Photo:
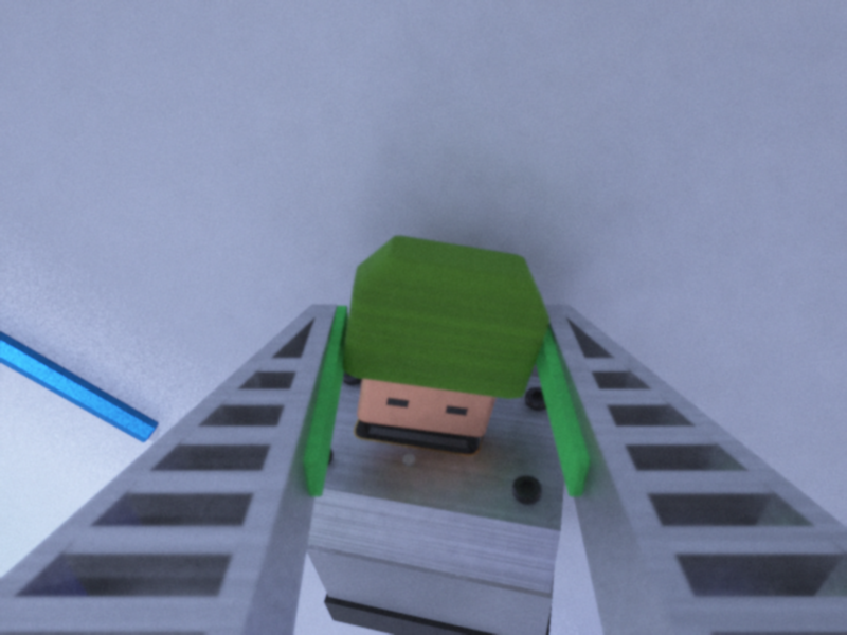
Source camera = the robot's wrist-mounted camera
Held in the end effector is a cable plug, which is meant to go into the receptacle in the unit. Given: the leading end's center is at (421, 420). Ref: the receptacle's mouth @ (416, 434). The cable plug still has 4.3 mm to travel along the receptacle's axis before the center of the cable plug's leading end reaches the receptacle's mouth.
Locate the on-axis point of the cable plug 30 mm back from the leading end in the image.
(459, 260)
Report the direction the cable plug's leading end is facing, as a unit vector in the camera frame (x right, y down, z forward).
[-0.18, 0.84, 0.52]
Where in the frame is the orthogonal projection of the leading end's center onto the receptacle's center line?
(414, 419)
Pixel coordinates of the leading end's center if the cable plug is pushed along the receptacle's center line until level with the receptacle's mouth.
(423, 435)
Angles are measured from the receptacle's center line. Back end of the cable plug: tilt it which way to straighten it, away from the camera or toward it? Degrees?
Toward the camera, 10°
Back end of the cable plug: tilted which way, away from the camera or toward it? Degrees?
Away from the camera, 10°
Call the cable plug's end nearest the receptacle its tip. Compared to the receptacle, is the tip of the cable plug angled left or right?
Left.
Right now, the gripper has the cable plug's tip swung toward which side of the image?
Left
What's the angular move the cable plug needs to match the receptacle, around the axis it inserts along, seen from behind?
13 degrees clockwise
